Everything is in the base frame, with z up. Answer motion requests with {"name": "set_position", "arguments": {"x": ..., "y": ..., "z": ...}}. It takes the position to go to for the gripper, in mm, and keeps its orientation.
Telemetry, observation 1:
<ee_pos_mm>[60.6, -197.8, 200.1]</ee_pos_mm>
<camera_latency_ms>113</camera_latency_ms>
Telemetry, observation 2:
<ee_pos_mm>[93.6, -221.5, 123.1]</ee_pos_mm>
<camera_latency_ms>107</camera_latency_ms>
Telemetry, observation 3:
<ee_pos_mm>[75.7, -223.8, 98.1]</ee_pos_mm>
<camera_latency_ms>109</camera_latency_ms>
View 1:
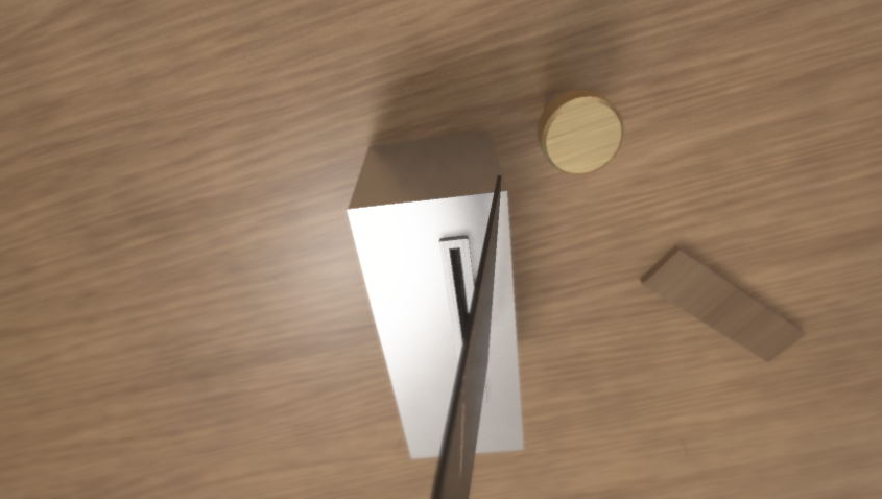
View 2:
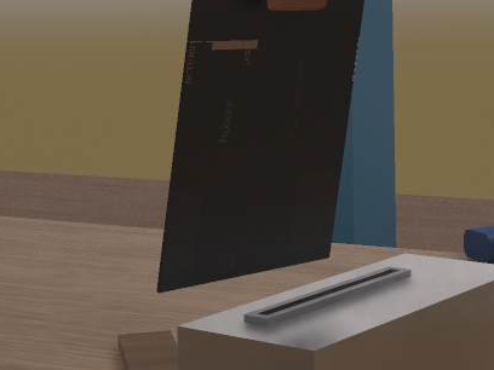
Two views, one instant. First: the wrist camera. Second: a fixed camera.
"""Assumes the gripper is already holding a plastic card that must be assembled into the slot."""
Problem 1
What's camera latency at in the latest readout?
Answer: 109 ms

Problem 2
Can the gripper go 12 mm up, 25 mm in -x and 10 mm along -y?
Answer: {"name": "set_position", "arguments": {"x": 50.7, "y": -233.8, "z": 110.1}}

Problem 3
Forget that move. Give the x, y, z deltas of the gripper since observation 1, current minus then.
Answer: [15.1, -26.0, -102.0]
